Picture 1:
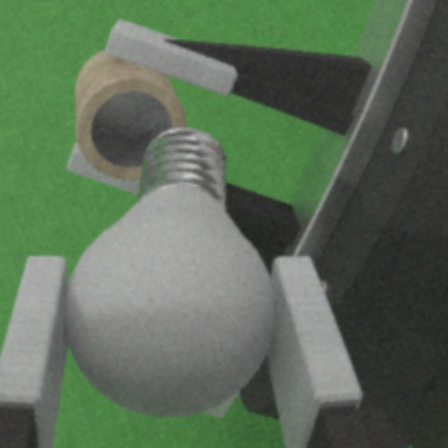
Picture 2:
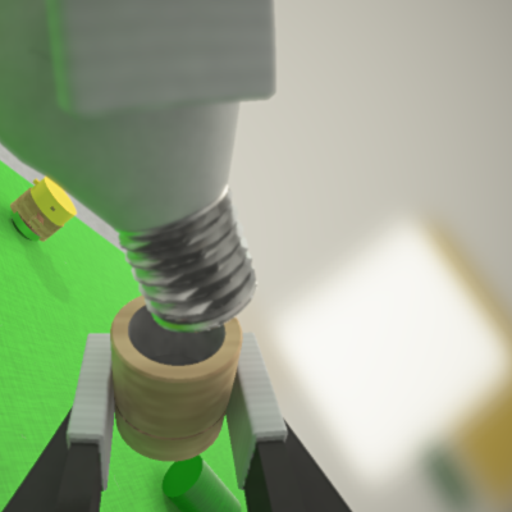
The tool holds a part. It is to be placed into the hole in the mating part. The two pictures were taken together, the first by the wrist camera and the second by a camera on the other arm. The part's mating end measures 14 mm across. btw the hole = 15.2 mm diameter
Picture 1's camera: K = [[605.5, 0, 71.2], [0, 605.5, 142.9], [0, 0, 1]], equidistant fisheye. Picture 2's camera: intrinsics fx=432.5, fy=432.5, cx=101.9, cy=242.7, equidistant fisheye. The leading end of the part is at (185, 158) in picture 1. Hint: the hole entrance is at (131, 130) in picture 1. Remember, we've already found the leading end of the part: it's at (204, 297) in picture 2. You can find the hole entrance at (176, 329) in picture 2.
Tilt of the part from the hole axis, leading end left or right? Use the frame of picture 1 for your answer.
Right

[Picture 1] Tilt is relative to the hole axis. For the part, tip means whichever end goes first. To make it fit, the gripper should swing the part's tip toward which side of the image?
Left

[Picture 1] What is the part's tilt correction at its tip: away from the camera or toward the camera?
The tip needs 14° away from the camera.
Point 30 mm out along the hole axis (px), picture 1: (150, 210)
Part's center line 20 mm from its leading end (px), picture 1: (176, 250)
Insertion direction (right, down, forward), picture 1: [0.00, -0.39, 0.92]
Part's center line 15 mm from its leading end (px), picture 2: (163, 188)
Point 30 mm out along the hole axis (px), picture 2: (185, 140)
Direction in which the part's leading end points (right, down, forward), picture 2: [0.39, 0.84, 0.38]
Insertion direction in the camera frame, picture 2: [0.06, 0.84, 0.54]
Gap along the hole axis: 12.6 mm
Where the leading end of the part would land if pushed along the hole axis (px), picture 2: (195, 365)
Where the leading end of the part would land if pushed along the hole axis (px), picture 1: (173, 130)
